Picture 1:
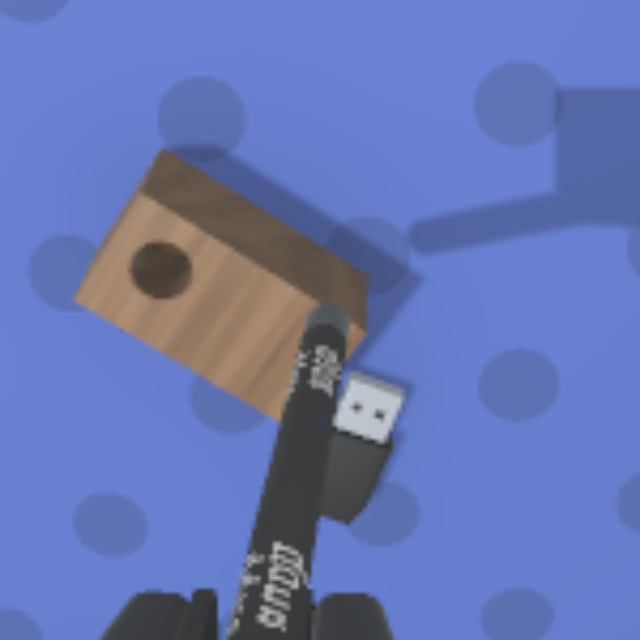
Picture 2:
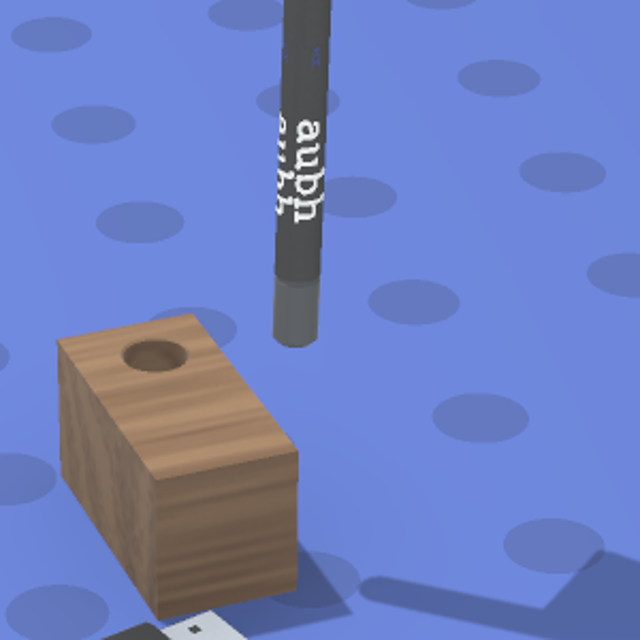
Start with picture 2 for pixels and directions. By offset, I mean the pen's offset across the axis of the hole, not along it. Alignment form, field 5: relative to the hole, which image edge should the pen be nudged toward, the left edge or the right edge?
Left edge
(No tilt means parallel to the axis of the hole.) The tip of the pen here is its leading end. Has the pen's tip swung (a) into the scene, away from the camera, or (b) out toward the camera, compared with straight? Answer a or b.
b
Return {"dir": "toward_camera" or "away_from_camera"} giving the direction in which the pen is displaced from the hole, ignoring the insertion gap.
{"dir": "toward_camera"}
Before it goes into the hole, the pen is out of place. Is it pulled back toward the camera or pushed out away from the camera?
Pulled back
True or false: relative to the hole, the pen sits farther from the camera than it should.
False
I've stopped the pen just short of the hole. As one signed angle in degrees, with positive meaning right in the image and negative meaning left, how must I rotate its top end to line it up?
-1.6°
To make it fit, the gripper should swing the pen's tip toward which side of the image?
Right
